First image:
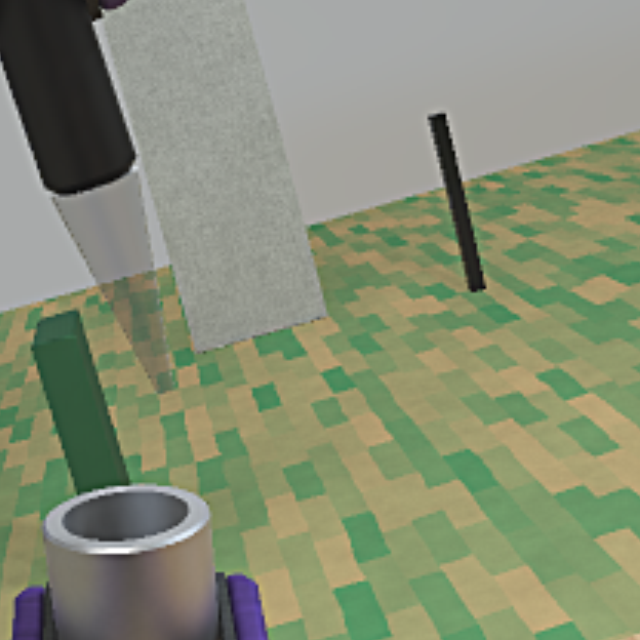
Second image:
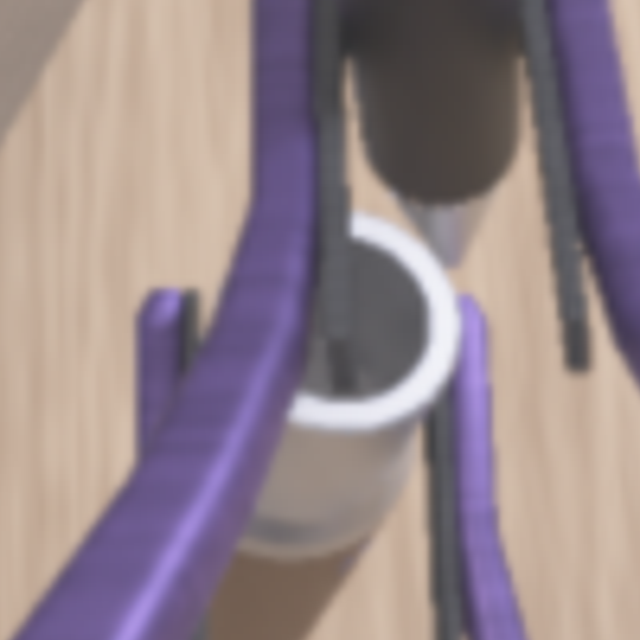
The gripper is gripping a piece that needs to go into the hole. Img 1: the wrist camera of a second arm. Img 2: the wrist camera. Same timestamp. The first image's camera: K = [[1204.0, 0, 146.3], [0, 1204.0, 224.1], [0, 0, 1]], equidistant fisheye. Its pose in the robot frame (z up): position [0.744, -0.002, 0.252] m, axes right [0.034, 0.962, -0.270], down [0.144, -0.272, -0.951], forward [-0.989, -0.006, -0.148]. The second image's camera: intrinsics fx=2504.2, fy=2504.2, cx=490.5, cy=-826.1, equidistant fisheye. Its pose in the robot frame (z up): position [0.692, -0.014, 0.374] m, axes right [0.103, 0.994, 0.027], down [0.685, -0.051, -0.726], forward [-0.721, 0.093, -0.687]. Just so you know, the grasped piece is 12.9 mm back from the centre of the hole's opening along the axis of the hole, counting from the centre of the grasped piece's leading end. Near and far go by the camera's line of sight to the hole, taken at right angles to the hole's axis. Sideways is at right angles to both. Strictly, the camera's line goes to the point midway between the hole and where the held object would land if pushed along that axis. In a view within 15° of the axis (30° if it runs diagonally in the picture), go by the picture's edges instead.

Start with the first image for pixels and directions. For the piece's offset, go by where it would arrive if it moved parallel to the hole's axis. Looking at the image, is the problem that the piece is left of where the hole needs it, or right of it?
It's right of it.

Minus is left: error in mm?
5 mm

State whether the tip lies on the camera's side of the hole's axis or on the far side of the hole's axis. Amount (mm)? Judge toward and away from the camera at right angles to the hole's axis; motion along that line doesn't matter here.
Camera's side, 1 mm

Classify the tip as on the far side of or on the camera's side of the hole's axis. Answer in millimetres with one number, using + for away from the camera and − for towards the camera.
-1

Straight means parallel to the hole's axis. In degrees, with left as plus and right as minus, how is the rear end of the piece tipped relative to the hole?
+12.8°

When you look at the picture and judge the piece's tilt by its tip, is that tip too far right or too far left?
The tip is too far right.

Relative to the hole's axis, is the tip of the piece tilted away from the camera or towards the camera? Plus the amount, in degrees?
Away, 2.6°
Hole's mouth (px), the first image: (125, 514)
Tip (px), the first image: (165, 390)
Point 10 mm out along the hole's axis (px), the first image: (115, 422)
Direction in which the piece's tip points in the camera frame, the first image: [0.31, 0.93, 0.20]
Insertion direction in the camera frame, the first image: [0.09, 0.98, 0.16]
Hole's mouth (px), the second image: (340, 317)
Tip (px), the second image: (451, 257)
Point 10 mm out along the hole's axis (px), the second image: (363, 266)
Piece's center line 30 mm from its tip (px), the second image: (436, 86)
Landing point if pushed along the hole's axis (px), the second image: (415, 324)
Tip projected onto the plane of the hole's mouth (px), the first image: (177, 511)
